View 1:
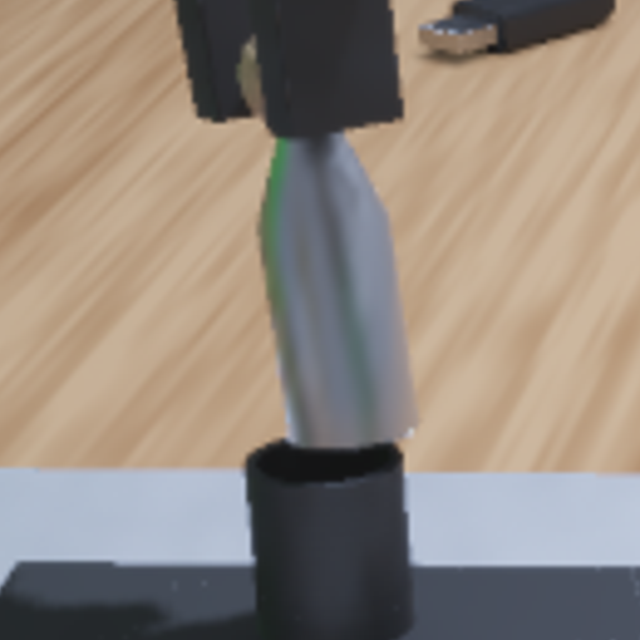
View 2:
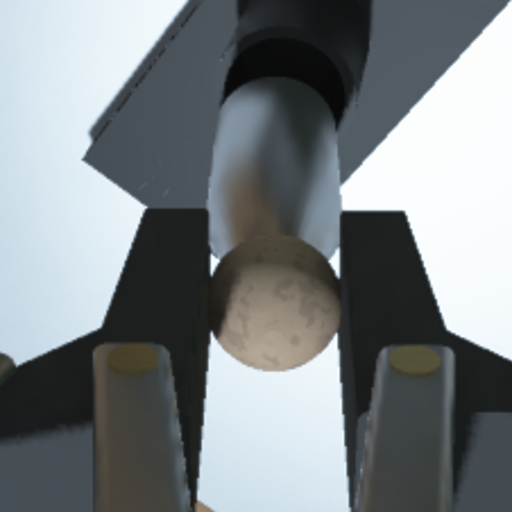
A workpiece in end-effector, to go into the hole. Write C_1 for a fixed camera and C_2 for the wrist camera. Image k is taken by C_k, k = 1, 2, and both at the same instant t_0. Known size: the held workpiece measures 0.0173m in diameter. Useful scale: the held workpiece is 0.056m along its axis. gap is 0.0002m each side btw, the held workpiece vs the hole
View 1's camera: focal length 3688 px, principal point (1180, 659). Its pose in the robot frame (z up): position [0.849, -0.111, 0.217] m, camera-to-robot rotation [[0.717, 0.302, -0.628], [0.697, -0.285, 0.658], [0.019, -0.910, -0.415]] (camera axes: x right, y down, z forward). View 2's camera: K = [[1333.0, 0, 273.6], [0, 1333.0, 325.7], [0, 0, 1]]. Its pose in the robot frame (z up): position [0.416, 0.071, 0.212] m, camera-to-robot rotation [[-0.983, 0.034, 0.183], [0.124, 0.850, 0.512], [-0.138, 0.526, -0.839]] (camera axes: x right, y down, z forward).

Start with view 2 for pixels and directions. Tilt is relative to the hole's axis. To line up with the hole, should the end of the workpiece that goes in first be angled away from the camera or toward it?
toward

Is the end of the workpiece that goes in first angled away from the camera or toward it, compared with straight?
away

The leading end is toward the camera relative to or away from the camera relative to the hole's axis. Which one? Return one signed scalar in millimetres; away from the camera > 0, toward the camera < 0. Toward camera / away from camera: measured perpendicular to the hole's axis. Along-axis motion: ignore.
4

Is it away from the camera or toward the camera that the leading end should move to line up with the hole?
Toward

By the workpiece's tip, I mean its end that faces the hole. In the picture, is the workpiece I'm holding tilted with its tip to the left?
Yes

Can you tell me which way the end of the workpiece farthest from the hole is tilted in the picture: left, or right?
Right
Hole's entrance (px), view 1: (323, 459)
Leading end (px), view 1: (355, 434)
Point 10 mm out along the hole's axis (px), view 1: (318, 389)
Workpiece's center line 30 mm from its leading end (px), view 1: (321, 214)
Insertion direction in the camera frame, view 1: [-0.02, 0.91, 0.42]
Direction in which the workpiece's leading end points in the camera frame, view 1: [0.07, 0.94, 0.32]
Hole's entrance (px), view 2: (284, 96)
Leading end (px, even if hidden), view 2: (275, 132)
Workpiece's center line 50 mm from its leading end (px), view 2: (274, 310)
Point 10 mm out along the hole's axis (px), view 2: (274, 124)
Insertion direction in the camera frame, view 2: [0.14, -0.53, 0.84]
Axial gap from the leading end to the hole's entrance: 3 mm
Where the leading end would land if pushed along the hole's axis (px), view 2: (278, 124)
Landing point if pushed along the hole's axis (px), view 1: (356, 454)

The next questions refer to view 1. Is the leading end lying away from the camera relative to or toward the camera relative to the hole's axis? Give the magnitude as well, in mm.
Away, 1 mm

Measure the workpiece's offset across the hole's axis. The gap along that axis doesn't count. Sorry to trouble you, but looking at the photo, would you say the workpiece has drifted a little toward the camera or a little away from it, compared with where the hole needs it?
away

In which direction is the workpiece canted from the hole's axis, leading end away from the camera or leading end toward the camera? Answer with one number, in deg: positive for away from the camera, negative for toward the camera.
-7

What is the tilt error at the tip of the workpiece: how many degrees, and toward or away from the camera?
7° toward the camera
